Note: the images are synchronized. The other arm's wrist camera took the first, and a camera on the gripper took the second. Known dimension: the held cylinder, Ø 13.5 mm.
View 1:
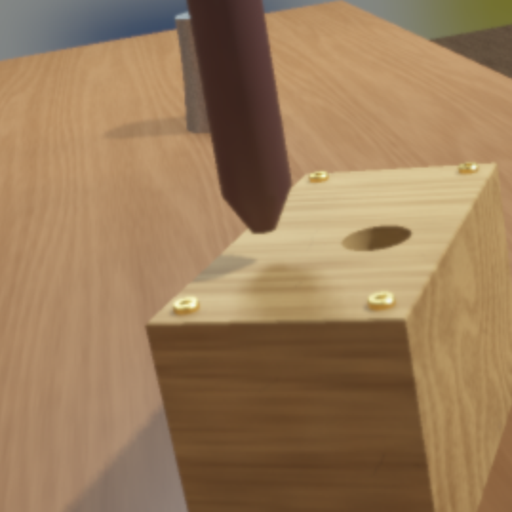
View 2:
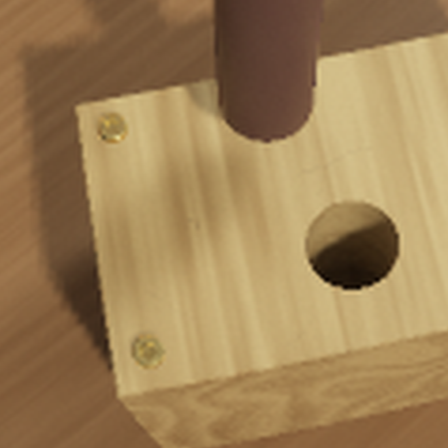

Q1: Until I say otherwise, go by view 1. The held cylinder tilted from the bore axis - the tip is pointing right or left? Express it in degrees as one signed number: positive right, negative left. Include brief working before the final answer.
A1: Tip at [264, 230]
30 mm back along its center line: [237, 75]
If it were straight, that would be at [235, 77]
The difference has a component of 2.2 px right
At about 5.48 px/mm, that's 2.2 / 5.48 = 0.4 mm
Its tail end leans asin(0.4 / 30) = 1° that way, so its tip points left
So: -1

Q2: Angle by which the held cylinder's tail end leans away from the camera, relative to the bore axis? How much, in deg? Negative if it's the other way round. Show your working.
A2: If it were straight, the held cylinder would be seen about 72° from end-on
It's seen about 76° from end-on
Its tail end leans 76 - 72 = 4° away from the camera, so its tip points towards the camera
So: 4

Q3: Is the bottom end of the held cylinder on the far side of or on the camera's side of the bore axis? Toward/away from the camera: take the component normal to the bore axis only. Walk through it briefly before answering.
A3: View 1: tip at [264, 230], bore at [376, 238]
View 2: tip at [265, 124], bore at [352, 244]
Let g be the gap along the axis, d the offset away from view 1's camera, and s the offset to the right in view 1
s ≈ -21.1 mm
In view 1 it looks 4.7 mm out along the axis: 0.94 g + 0.33 d + 0.02 s = 4.7
In view 2 it looks -13.1 mm across the axis (right is positive): 0.81 d + 0.59 s = -13.1
Solving: g = 5.7 mm, d = -0.8 mm
So: camera's side
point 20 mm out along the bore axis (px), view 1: [361, 139]
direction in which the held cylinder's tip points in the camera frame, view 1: [0.14, 0.96, 0.23]
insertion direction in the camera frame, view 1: [0.14, 0.94, 0.30]
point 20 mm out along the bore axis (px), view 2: [353, 195]
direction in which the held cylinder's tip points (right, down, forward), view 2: [-0.04, 0.55, 0.83]
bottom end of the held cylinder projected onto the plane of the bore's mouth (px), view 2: [268, 139]
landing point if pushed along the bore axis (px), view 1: [269, 258]

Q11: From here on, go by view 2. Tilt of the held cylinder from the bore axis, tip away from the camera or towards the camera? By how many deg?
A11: 1° towards

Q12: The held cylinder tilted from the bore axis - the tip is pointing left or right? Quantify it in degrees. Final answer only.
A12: 4° left

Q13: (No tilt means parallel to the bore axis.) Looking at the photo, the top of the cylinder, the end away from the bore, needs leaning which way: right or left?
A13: left
